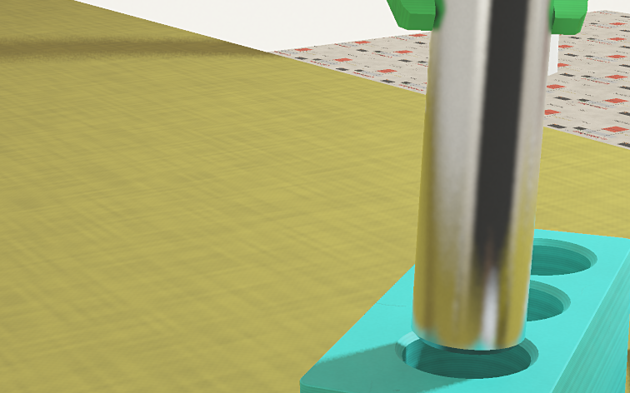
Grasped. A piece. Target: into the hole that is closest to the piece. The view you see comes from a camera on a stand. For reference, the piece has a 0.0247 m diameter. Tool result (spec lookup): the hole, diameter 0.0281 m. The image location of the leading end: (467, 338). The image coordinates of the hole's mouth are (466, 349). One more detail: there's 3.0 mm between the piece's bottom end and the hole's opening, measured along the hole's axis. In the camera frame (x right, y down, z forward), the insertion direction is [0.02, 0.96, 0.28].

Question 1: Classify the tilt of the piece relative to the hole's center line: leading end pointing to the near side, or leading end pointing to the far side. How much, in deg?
3 deg to the near side

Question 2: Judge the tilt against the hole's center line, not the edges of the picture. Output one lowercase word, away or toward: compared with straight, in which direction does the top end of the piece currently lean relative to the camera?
away

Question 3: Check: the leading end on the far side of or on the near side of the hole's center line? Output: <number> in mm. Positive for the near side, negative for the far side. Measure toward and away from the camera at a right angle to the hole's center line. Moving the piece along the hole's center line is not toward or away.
0.5

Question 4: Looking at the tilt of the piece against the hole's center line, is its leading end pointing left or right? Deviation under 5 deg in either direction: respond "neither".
neither

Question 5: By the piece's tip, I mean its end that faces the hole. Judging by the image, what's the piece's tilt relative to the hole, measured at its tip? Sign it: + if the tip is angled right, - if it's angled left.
-3°

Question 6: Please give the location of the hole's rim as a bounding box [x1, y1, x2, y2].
[402, 326, 531, 375]

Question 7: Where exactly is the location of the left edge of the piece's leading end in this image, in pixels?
(418, 333)

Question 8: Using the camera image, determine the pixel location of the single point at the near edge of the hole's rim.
(465, 375)

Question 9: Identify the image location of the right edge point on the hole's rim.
(531, 352)

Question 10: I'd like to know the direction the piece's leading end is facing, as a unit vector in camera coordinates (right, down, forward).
[-0.03, 0.97, 0.23]

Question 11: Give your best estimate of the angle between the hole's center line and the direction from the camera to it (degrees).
67

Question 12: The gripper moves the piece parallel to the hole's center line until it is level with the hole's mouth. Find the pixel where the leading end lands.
(466, 350)

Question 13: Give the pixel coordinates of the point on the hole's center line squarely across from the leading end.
(466, 337)

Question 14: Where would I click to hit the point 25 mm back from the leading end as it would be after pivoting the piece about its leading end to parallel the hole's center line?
(469, 229)
